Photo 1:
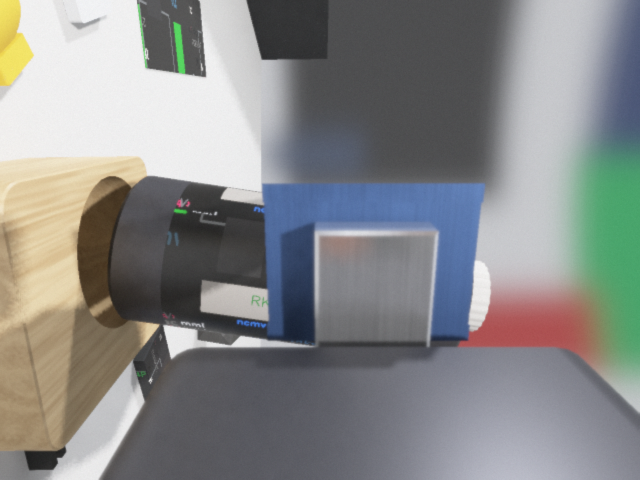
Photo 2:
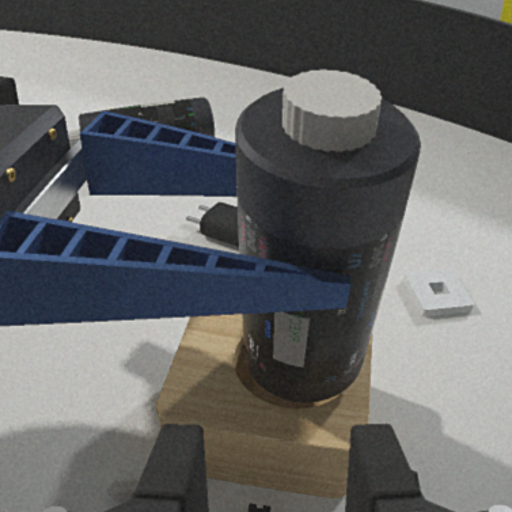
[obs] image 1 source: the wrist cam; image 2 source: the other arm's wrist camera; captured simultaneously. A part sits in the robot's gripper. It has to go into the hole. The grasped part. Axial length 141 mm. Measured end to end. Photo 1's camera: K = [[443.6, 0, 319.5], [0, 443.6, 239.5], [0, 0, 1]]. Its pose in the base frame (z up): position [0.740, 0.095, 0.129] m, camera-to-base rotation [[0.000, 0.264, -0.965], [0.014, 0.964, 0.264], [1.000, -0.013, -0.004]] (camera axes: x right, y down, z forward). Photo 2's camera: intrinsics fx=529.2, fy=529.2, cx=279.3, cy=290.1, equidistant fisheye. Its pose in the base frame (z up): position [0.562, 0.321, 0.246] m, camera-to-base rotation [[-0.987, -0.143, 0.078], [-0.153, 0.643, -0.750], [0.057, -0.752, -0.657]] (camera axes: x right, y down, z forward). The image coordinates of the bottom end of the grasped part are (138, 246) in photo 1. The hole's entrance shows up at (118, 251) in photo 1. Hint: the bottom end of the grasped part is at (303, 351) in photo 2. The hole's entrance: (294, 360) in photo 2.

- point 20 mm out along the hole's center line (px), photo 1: (168, 251)
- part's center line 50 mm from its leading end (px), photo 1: (260, 264)
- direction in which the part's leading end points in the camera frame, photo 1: [-0.99, -0.15, -0.04]
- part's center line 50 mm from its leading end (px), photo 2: (311, 286)
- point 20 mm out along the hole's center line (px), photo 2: (297, 332)
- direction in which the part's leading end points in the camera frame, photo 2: [-0.03, 0.63, 0.77]
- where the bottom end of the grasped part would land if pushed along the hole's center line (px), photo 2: (302, 360)
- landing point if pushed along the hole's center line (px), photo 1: (122, 246)

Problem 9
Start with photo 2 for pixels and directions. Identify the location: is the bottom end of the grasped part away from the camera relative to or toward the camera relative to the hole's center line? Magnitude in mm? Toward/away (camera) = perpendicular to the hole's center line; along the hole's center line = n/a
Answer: away, 1 mm

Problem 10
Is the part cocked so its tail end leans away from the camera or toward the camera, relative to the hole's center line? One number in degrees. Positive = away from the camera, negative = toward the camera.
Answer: -10

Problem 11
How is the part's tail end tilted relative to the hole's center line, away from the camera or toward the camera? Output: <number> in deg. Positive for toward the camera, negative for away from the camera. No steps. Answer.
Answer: 10

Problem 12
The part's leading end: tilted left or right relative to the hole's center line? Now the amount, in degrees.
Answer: 0 degrees

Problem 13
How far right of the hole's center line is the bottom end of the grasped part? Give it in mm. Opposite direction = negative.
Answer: 4

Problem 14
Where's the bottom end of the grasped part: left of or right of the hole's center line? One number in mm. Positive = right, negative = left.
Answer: 4
